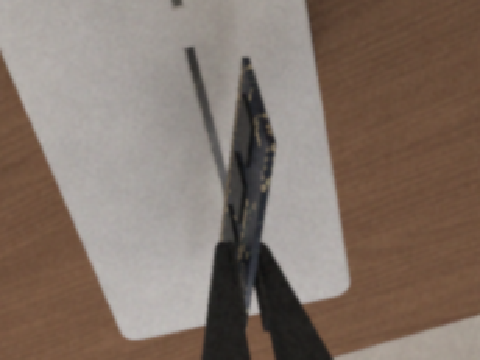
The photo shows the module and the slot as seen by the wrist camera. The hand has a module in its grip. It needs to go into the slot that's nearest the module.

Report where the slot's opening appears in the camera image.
(223, 176)
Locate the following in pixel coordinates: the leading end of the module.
(227, 195)
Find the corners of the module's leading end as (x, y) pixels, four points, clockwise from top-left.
(240, 62), (248, 62), (217, 302), (211, 302)
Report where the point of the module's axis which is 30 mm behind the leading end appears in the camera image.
(245, 276)
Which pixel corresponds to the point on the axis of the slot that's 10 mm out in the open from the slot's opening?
(228, 200)
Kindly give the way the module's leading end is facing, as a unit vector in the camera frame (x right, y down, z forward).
[0.01, -0.63, 0.77]
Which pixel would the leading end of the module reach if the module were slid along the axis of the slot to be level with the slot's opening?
(223, 175)
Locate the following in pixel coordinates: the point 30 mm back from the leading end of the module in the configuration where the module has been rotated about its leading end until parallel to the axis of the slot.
(245, 280)
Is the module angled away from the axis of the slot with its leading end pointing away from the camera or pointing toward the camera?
away
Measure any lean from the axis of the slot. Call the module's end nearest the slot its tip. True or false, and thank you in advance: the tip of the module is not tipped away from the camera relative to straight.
False
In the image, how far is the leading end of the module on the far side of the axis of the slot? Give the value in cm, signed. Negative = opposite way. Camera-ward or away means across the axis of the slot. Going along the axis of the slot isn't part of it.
-0.01
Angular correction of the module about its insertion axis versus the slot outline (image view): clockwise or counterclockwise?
counterclockwise
